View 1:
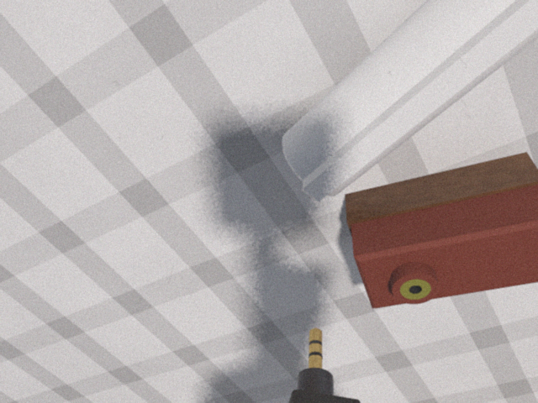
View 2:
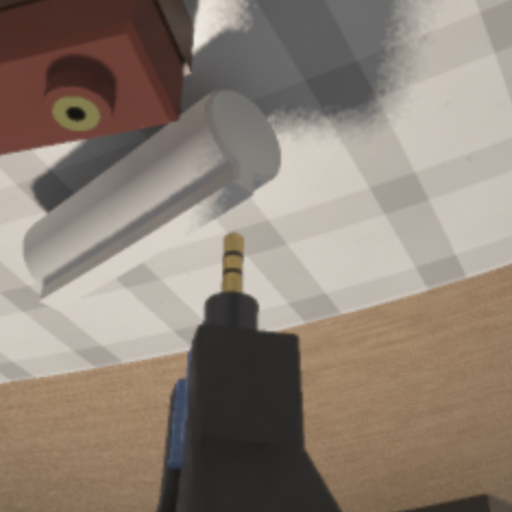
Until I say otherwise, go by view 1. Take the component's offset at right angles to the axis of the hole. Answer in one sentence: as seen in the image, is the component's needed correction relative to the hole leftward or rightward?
Its needed correction is rightward.

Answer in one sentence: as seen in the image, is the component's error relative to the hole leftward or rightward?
Its error is leftward.

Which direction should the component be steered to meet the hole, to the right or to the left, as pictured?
It should be steered to the right.

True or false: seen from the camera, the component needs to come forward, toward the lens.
False

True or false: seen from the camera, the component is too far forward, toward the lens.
True

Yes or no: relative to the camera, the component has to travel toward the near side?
No
